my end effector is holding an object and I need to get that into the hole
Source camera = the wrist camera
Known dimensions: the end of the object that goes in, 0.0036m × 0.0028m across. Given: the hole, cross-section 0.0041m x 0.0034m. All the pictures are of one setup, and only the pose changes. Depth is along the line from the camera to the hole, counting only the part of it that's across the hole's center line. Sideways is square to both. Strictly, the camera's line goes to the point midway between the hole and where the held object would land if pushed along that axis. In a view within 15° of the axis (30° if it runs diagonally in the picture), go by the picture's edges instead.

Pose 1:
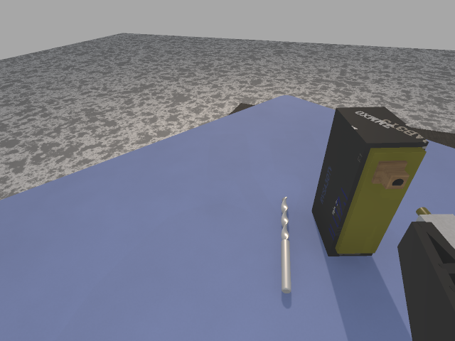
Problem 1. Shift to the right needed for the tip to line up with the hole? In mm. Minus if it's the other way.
0.0
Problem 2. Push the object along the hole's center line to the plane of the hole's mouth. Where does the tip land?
[397, 183]
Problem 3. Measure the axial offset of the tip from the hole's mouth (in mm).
15.8 mm

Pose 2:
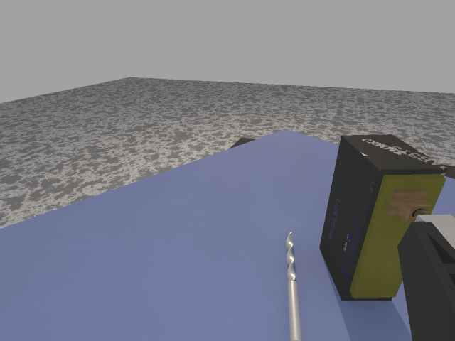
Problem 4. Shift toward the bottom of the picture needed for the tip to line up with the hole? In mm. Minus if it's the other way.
0.2
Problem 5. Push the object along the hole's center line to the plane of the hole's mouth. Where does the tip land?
[419, 213]
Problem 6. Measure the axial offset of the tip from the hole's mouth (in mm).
0.2 mm

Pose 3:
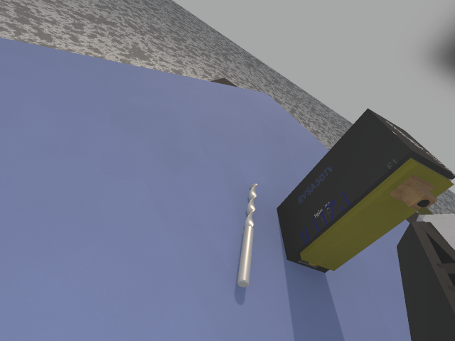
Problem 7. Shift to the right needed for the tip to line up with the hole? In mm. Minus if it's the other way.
1.4
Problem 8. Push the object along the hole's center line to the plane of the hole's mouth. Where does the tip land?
[418, 204]
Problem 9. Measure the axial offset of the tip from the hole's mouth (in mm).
2.9 mm

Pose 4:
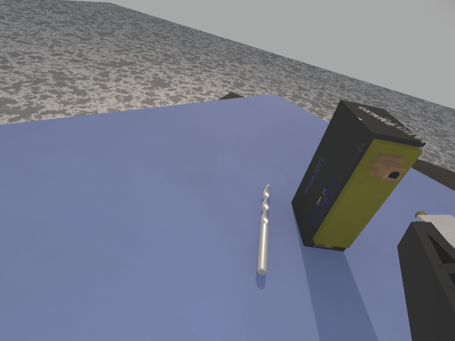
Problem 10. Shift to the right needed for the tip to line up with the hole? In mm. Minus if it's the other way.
1.9
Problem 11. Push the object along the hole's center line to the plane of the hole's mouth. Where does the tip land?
[391, 181]
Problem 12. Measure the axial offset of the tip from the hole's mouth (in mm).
19.9 mm

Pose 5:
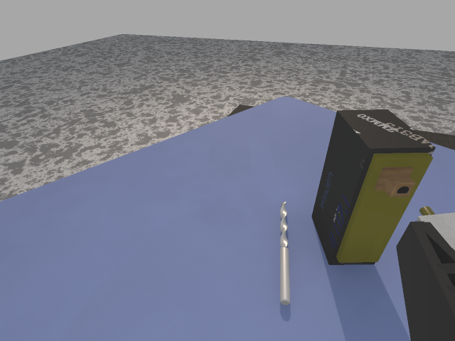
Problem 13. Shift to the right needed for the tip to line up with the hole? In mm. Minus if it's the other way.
-1.5
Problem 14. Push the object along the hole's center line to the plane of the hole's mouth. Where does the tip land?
[409, 192]
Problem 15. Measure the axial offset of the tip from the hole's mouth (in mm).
9.4 mm

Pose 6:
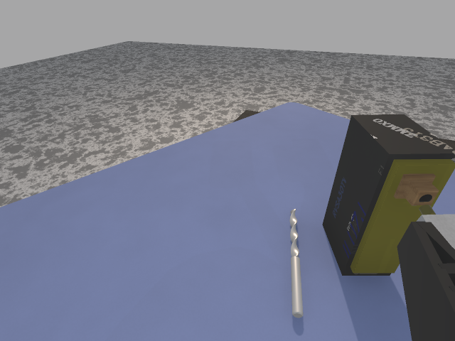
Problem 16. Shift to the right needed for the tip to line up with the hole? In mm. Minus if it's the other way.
2.1
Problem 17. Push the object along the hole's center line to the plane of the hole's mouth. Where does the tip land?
[418, 200]
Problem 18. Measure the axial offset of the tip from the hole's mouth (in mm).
3.9 mm

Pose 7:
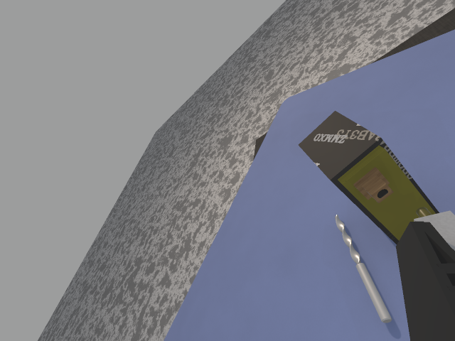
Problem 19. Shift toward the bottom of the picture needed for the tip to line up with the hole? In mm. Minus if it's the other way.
4.2
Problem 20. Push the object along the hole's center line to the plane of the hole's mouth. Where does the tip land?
[397, 191]
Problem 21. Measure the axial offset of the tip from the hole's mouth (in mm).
12.2 mm
